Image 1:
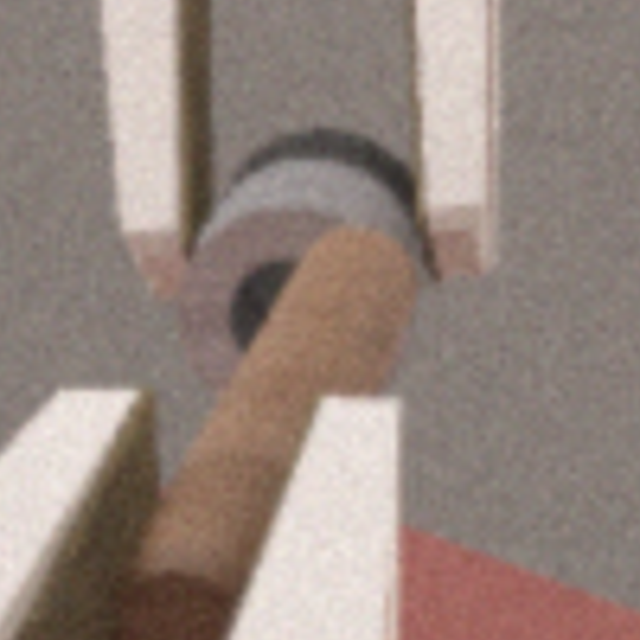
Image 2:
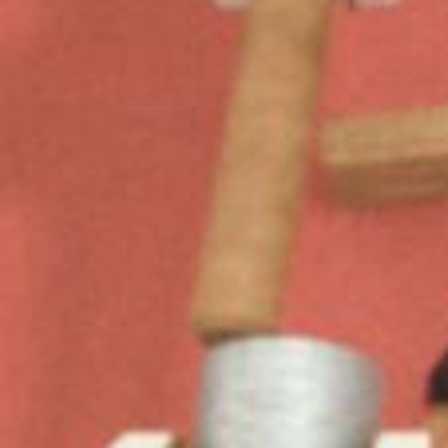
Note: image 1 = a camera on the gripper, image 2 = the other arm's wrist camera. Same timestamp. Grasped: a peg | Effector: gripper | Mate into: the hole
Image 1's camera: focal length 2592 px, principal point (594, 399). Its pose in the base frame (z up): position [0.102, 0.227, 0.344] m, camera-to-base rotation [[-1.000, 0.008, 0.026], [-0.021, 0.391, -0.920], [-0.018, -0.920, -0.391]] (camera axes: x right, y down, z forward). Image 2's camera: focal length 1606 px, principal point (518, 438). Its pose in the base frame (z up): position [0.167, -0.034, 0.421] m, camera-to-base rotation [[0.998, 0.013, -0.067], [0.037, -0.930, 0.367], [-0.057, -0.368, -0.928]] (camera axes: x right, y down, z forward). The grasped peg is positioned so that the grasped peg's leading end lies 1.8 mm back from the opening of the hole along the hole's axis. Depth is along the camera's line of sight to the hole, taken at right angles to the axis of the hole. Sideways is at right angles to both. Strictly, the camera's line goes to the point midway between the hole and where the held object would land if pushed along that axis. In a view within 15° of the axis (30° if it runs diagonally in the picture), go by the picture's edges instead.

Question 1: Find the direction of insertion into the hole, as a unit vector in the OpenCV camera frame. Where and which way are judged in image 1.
[0.02, -0.36, 0.93]
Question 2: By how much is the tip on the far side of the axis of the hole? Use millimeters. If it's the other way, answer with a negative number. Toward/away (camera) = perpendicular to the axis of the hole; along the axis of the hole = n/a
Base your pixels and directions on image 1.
-5.8
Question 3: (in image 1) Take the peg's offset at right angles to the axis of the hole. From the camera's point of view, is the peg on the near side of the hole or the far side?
The near side.
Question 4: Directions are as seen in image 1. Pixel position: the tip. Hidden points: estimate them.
(361, 279)
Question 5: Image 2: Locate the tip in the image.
(231, 342)
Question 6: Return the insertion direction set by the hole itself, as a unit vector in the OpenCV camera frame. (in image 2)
[-0.04, 0.94, -0.34]
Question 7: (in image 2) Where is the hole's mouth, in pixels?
(294, 373)
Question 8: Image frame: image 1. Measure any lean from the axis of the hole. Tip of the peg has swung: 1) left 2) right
2
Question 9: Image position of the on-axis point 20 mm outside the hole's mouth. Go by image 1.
(257, 409)
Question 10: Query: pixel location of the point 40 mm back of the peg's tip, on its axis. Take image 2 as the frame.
(289, 17)
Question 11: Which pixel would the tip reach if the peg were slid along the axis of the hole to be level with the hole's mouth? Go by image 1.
(363, 272)
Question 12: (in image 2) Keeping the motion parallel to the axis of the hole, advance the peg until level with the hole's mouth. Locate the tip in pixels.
(230, 358)
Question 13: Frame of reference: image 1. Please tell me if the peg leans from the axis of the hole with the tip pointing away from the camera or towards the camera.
Towards
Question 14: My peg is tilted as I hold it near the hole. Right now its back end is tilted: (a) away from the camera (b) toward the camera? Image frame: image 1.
a
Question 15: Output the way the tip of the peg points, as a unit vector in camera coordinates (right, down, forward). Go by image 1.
[0.09, -0.37, 0.93]
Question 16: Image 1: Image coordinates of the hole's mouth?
(293, 319)
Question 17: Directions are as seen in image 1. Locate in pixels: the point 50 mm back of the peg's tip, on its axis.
(223, 545)
